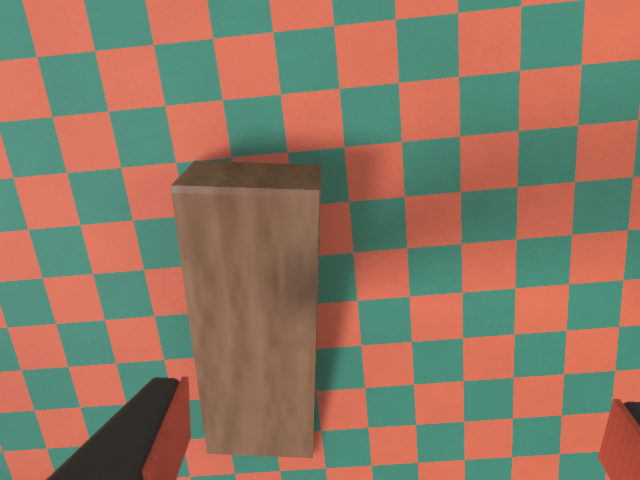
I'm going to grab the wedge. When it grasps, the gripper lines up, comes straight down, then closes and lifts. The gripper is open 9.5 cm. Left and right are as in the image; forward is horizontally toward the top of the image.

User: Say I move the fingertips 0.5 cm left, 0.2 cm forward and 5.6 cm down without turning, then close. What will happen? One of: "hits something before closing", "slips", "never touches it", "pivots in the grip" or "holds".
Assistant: hits something before closing

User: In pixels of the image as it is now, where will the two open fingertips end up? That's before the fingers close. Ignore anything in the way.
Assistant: (213, 291) and (512, 306)

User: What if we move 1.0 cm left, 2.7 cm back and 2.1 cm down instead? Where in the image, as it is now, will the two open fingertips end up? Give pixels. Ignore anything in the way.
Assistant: (180, 441) and (521, 458)

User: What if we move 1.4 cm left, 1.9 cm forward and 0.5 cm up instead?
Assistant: (108, 345) and (561, 368)
